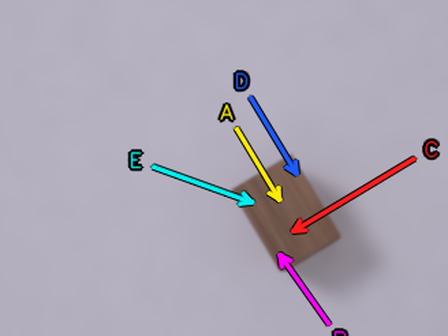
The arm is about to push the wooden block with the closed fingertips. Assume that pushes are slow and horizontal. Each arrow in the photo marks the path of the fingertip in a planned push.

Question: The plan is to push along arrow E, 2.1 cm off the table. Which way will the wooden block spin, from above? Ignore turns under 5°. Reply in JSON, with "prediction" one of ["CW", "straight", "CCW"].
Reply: {"prediction": "straight"}
